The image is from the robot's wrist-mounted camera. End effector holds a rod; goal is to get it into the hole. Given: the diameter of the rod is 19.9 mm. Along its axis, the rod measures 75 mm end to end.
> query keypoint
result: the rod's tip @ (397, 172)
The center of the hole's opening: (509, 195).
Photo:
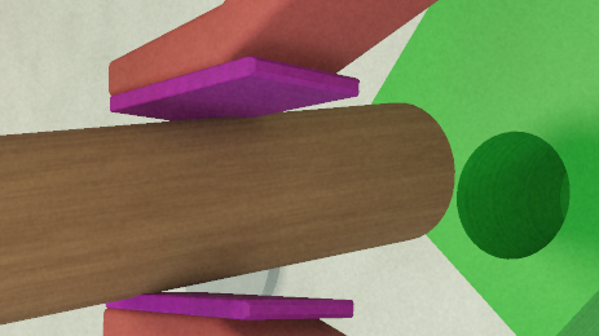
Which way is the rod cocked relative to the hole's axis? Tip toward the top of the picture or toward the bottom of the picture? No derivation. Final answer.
up
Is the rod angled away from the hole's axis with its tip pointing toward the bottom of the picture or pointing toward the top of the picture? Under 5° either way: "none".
up
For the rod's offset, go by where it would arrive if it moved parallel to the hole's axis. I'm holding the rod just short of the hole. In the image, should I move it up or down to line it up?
down
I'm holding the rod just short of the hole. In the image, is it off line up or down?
up
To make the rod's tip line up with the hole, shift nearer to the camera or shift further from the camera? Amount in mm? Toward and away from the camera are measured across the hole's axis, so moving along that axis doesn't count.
nearer, 1.4 mm
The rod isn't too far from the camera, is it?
Yes, it is.
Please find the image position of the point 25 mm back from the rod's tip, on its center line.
(264, 191)
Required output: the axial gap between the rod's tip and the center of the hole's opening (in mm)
24.4 mm
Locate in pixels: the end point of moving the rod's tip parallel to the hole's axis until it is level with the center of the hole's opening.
(503, 174)
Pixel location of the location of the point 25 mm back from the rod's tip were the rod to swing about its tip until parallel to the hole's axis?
(263, 170)
